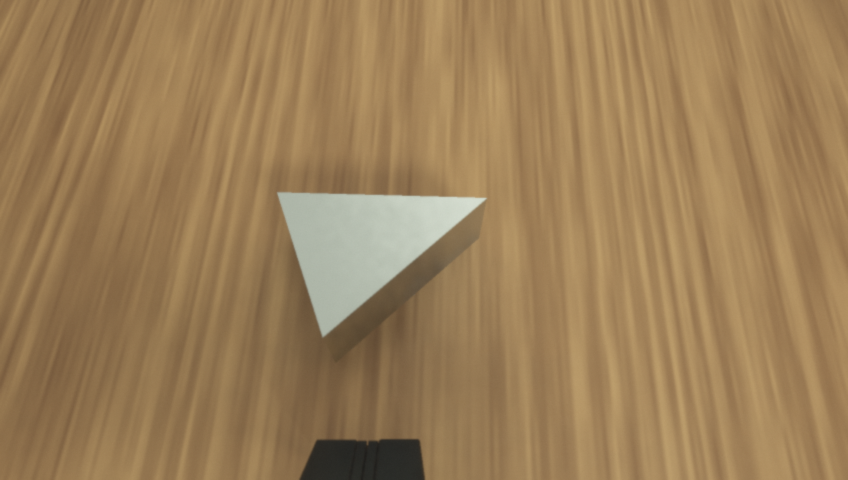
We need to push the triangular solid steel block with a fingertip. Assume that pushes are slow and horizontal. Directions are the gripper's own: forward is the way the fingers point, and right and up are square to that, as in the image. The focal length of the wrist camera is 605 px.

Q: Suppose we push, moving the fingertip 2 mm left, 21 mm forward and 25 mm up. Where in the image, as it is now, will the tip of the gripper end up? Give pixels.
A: [366, 302]

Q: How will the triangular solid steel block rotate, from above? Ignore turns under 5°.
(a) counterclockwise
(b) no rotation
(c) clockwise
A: c

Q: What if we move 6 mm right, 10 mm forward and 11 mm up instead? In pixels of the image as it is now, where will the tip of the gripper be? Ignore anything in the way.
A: [402, 386]
